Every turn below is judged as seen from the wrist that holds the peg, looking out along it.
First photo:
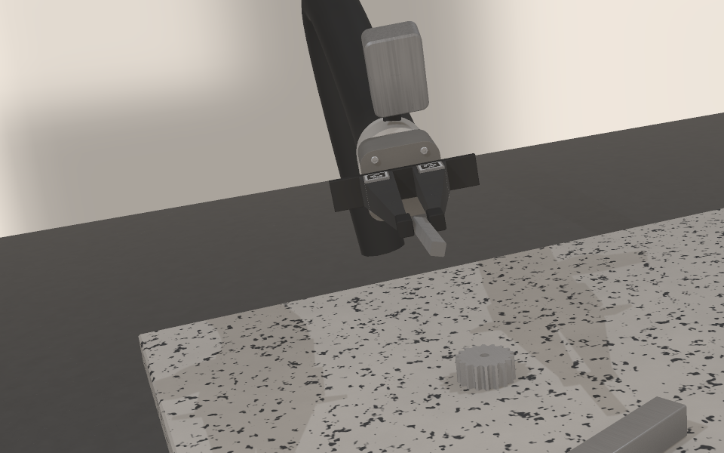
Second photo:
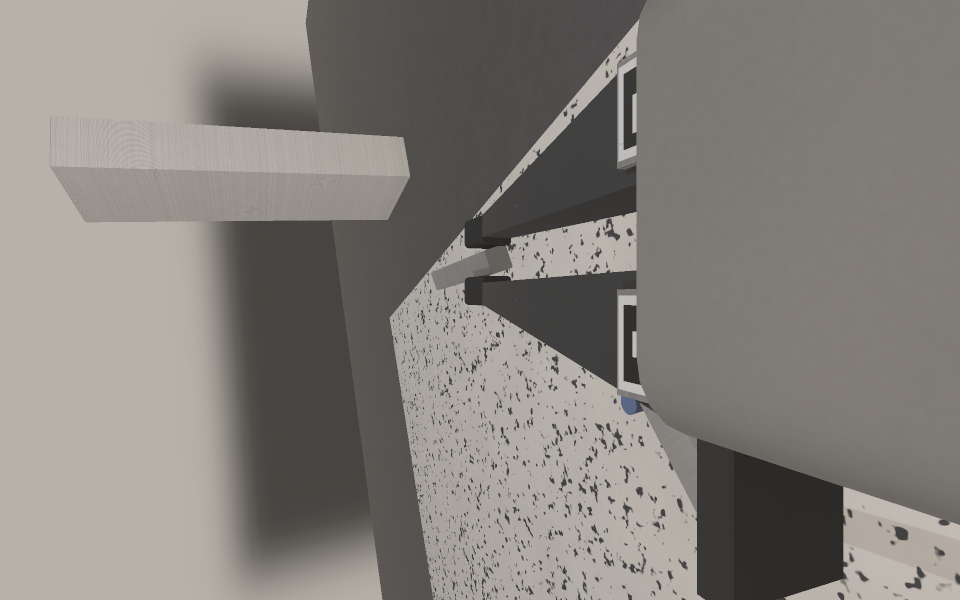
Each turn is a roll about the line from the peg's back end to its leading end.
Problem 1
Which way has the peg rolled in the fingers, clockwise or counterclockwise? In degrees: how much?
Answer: Counterclockwise, 18°
